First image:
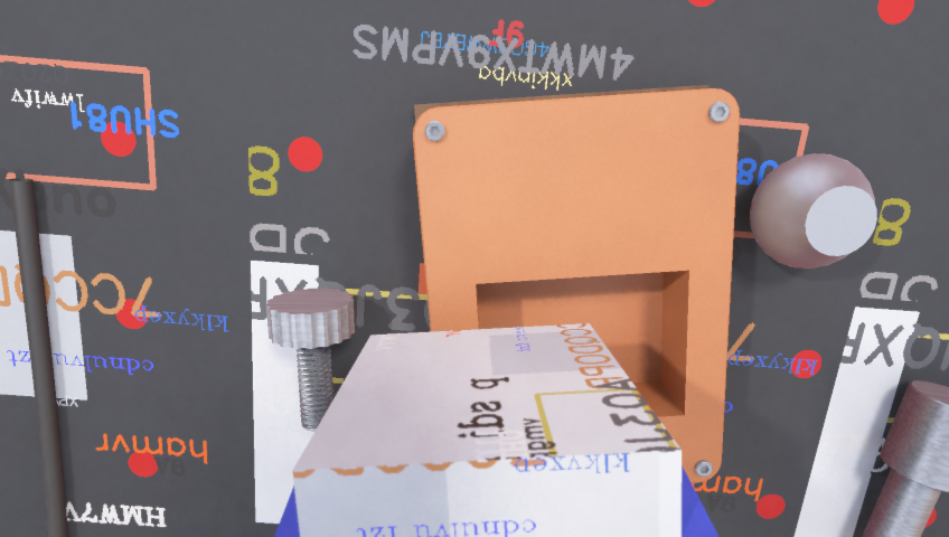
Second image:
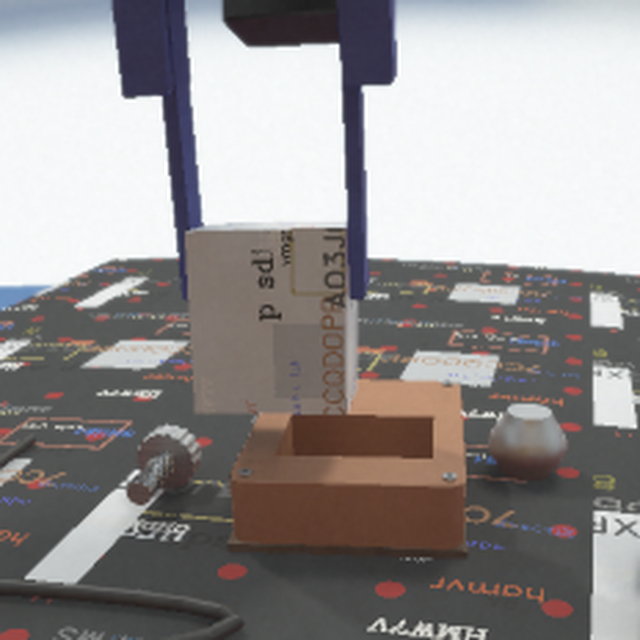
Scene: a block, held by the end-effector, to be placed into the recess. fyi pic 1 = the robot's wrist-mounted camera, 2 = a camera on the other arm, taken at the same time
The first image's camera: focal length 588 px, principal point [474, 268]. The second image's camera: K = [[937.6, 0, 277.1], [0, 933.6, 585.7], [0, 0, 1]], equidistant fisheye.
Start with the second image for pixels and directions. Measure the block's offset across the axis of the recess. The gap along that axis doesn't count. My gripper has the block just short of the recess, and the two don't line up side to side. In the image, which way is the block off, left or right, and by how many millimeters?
Left, 27.7 mm

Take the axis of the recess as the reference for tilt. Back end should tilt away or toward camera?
toward

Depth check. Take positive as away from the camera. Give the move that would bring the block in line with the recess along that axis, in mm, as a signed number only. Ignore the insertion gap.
+2.1

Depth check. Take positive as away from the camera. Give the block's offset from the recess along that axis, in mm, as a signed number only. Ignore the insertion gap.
-2.1
